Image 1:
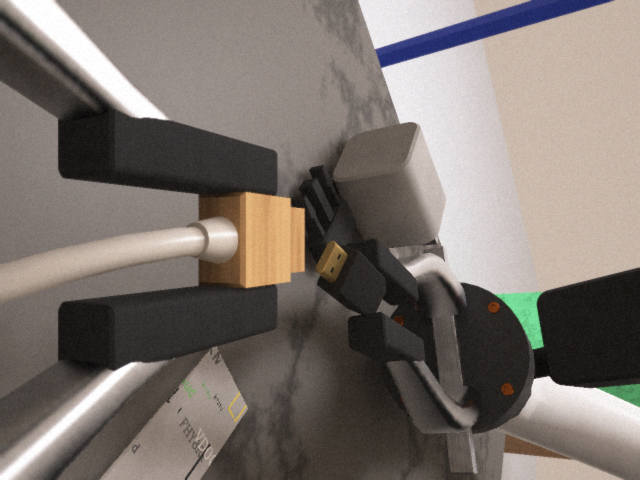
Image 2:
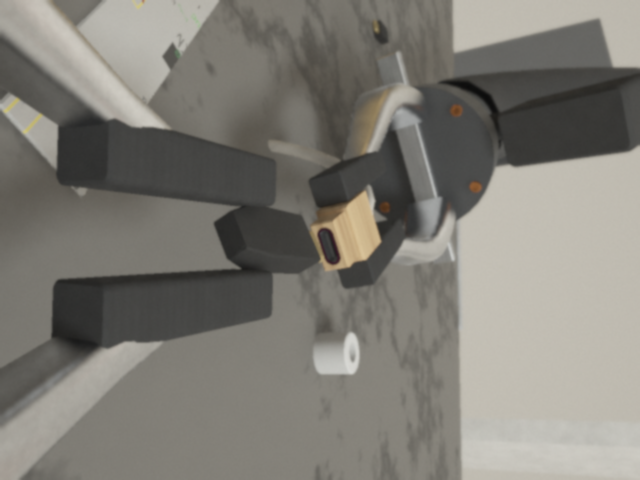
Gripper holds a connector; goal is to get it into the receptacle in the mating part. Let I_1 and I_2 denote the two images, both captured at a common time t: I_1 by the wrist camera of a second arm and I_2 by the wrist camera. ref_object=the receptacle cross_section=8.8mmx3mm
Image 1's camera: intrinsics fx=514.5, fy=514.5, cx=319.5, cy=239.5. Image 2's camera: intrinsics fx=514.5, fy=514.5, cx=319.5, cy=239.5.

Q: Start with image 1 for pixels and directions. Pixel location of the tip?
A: (325, 256)
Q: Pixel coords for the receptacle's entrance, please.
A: (290, 240)
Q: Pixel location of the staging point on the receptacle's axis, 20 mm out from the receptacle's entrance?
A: (331, 240)
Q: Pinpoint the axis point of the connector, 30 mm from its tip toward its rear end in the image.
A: (370, 297)
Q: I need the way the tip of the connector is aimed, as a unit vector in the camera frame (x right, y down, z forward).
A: [-0.42, -0.40, -0.81]
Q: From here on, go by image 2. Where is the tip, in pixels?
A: (314, 246)
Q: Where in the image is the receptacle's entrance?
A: (328, 246)
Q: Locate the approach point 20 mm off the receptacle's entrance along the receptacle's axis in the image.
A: (296, 276)
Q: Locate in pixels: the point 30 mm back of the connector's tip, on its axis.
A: (237, 236)
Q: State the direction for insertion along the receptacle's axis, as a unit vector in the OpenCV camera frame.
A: [0.38, -0.33, 0.87]
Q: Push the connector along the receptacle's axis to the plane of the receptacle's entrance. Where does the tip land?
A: (332, 231)
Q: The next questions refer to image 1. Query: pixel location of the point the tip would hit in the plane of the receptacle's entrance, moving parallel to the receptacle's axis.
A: (300, 258)
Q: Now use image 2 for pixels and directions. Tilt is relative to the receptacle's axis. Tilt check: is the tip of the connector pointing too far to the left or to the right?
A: right
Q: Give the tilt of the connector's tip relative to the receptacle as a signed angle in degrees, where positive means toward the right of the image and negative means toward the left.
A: +7°
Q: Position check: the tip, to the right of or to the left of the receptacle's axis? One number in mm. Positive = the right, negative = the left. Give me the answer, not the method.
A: +1
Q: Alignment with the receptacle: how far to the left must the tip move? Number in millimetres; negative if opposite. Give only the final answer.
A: +1
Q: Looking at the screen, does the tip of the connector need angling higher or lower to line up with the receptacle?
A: Higher
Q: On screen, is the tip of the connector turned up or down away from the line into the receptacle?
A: down
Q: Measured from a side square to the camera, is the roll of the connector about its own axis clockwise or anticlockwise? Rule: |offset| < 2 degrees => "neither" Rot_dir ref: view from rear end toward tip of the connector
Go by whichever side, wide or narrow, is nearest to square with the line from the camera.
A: Anticlockwise
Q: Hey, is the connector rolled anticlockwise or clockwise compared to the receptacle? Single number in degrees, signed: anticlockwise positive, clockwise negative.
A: +18
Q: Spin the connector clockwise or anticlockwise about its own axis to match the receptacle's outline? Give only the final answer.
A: Clockwise
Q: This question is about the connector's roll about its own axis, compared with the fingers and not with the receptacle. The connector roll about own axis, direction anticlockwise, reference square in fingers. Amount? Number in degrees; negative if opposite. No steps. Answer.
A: +30
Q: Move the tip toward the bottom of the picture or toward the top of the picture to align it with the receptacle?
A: Down
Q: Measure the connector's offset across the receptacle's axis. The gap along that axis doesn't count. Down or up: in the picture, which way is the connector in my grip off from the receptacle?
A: up
